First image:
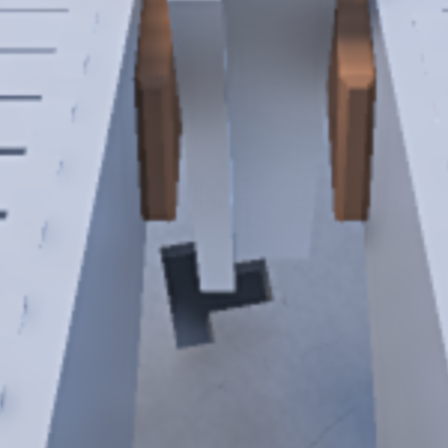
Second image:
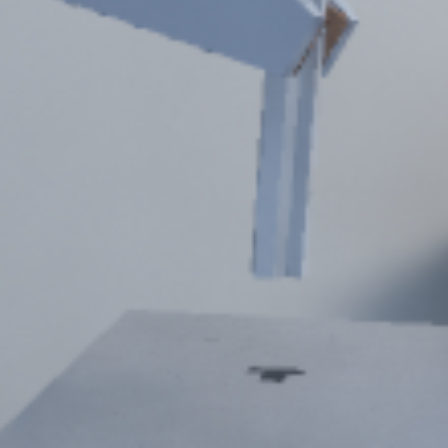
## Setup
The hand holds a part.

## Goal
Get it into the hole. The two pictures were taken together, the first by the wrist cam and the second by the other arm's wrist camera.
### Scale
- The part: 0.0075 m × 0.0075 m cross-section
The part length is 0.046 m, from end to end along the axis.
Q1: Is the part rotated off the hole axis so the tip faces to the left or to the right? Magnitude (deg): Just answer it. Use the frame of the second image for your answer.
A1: Left, 3 deg
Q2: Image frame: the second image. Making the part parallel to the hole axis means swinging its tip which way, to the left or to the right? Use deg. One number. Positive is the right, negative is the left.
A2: 3
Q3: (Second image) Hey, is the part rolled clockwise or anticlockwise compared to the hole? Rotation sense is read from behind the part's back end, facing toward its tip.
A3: Clockwise
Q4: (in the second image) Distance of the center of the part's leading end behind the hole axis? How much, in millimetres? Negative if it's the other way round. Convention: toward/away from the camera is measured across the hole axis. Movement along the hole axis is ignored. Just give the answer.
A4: -1.5
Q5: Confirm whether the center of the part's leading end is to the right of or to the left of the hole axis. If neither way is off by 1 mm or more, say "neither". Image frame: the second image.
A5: neither
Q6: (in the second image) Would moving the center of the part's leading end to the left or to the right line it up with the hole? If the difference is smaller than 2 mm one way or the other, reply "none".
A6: none
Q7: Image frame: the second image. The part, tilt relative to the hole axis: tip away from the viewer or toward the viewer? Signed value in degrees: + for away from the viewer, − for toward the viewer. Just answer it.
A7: -4
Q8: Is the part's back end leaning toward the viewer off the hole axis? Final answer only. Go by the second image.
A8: No
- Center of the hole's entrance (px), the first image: [219, 288]
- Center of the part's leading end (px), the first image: [255, 238]
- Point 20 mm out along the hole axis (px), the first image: [239, 211]
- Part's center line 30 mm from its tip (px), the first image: [255, 65]
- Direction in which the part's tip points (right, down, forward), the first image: [0.00, 0.48, 0.88]
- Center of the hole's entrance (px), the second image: [274, 374]
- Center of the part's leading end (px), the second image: [272, 276]
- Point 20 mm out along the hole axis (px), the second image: [277, 233]
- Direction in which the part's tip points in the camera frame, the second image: [-0.06, 0.95, 0.29]
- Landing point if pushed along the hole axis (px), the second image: [269, 377]
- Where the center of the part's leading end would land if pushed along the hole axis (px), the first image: [239, 290]
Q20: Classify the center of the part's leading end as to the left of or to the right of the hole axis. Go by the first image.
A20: Right
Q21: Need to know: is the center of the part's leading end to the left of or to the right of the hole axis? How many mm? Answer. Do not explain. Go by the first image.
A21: Right, 1.6 mm
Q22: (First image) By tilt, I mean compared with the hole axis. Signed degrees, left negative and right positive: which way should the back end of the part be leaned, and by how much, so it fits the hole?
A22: +5°
